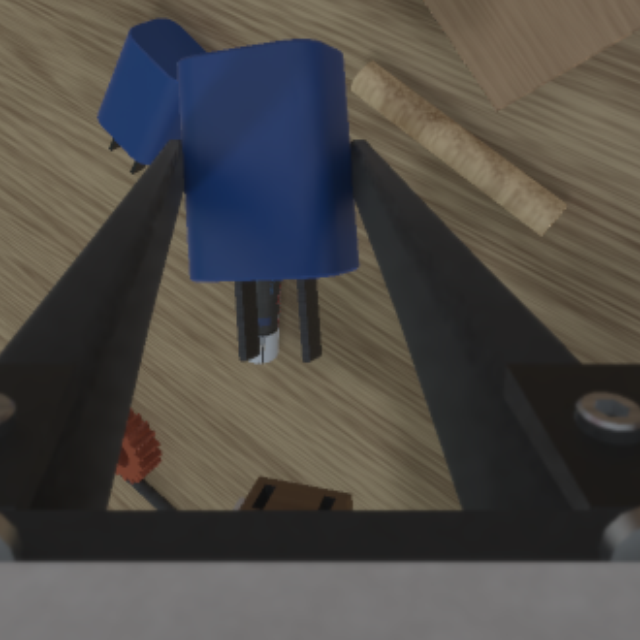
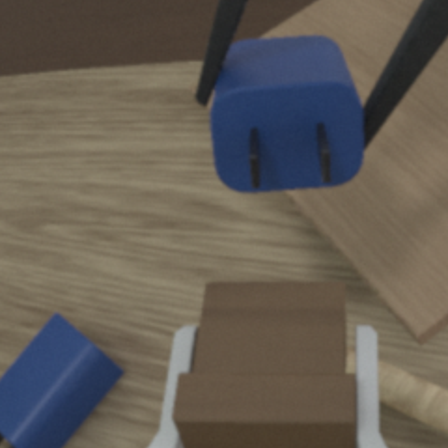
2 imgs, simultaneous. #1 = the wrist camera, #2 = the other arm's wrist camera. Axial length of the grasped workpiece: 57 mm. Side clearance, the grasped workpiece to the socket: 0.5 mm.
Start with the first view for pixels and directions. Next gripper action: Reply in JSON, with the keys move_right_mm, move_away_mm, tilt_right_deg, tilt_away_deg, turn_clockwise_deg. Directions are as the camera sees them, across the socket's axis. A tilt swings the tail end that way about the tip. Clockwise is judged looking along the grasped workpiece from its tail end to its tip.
{"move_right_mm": -0.3, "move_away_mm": -0.5, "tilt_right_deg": -2, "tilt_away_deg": -20, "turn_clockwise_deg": 0}
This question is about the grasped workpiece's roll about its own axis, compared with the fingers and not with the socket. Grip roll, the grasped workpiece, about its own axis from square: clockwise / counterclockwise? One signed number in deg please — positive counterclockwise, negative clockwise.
-25
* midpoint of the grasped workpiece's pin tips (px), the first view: (280, 359)
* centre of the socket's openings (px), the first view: (293, 502)
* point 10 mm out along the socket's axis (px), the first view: (289, 458)
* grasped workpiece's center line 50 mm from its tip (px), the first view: (262, 95)
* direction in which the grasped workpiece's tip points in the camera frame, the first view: [0.07, 0.99, -0.08]
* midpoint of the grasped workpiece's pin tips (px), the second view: (290, 170)
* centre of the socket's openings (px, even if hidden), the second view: (278, 306)
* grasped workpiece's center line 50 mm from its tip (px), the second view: (283, 89)
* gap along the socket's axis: 0.0311 m
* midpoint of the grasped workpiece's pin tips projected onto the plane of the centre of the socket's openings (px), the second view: (278, 309)
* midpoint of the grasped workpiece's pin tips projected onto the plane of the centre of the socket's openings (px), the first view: (295, 500)
